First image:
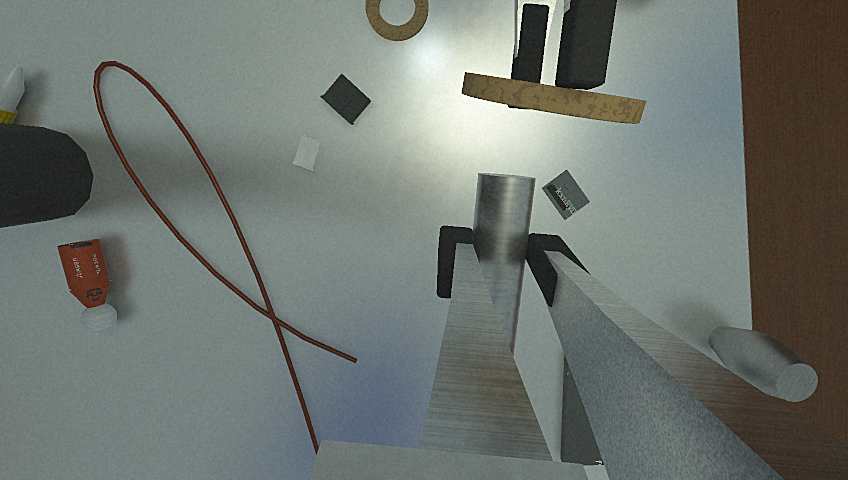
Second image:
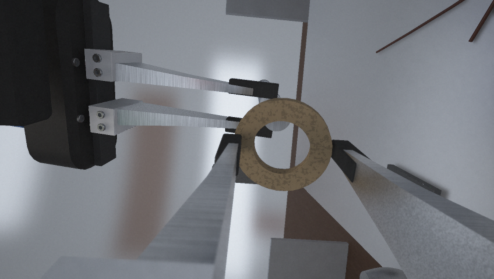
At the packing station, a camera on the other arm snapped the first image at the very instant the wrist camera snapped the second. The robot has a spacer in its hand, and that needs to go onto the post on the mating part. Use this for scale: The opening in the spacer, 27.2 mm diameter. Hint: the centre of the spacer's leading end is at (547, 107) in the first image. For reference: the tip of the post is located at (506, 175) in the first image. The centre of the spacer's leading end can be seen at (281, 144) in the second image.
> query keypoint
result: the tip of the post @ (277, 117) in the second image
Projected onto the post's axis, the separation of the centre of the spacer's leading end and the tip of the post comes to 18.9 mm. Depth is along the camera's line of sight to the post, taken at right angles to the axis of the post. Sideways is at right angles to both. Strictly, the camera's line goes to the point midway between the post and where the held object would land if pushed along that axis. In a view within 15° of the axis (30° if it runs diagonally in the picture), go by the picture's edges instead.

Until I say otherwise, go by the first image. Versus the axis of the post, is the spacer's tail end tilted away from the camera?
no
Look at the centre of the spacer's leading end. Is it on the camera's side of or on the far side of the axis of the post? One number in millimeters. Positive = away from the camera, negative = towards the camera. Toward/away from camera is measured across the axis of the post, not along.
3.3
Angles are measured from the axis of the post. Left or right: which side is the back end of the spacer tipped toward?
Right
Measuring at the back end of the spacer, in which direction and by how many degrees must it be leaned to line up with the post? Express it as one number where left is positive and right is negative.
+6°
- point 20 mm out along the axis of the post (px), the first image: (515, 99)
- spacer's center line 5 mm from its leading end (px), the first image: (551, 87)
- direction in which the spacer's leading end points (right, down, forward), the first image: [-0.15, 0.92, 0.36]
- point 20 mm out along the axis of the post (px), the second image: (281, 127)
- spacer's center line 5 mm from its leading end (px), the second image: (281, 148)
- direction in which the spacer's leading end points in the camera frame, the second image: [0.19, -0.34, 0.92]
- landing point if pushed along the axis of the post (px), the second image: (277, 133)
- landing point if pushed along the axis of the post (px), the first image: (538, 177)
